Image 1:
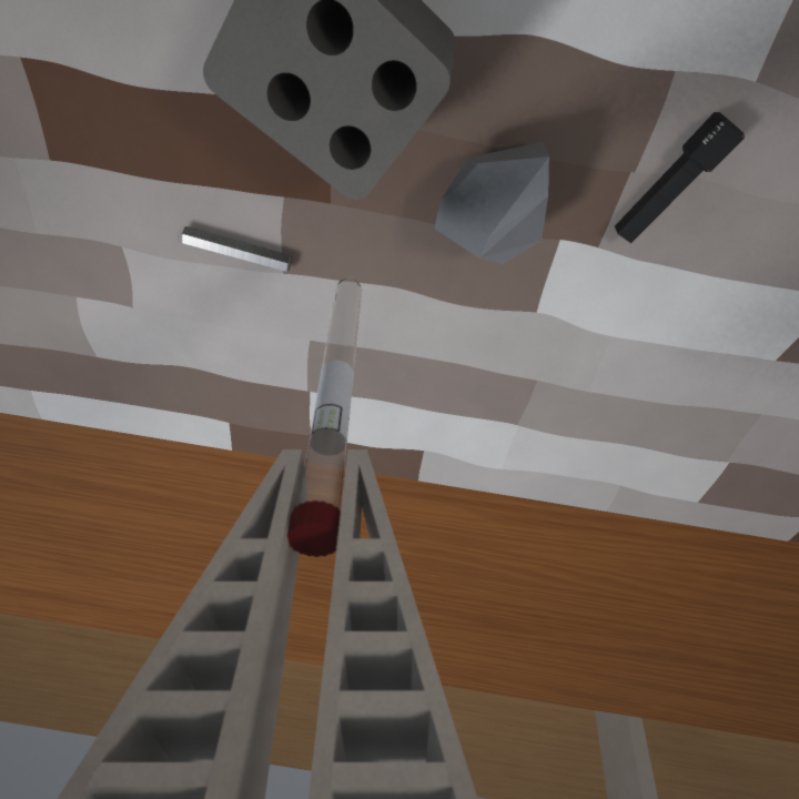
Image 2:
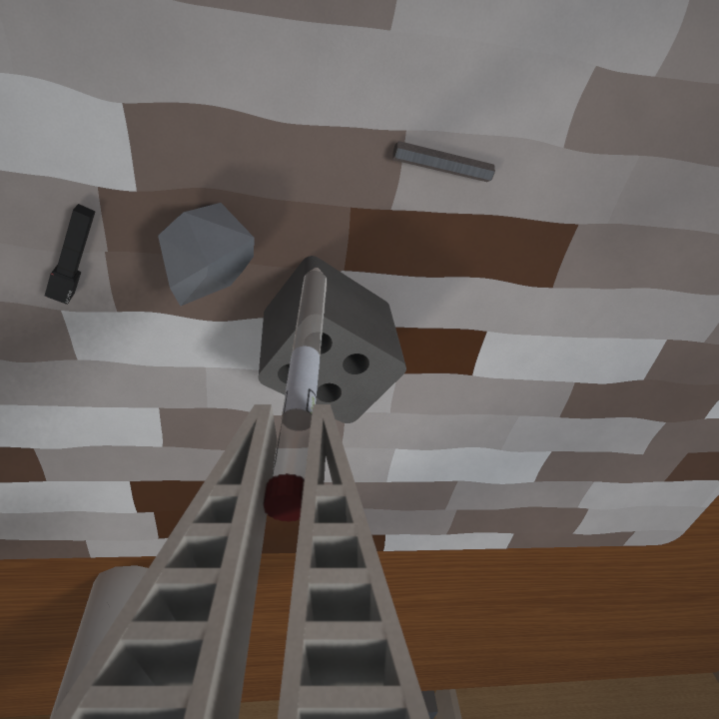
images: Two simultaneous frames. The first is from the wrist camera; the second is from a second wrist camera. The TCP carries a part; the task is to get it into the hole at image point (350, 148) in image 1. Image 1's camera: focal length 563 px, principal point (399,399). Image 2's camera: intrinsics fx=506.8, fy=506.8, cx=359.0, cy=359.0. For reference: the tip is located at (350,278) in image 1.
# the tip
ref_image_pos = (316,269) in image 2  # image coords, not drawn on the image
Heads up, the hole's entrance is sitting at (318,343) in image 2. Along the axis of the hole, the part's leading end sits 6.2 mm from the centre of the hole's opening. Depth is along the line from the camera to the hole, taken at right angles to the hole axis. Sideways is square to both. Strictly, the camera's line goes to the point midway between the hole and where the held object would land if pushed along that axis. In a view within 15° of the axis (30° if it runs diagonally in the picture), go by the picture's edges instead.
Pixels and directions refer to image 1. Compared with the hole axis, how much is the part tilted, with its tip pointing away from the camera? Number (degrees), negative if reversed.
4
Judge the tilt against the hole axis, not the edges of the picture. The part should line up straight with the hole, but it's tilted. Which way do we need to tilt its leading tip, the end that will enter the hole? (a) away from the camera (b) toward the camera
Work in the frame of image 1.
b
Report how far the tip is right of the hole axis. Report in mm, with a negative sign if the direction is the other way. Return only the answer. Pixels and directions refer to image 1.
14
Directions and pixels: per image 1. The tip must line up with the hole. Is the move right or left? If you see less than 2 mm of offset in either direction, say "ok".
left
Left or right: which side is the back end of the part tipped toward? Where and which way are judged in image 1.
Right
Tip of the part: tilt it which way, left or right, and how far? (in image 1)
5° to the right
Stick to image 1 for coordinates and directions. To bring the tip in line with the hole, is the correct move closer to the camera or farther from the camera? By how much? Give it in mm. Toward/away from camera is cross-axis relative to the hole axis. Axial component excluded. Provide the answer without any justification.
36 mm closer
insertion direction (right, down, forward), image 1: [0.10, -0.66, 0.74]
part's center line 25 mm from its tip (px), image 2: (311,308)
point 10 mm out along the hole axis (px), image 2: (319,358)
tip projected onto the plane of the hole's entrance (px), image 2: (315,261)
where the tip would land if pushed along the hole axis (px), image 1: (353,269)
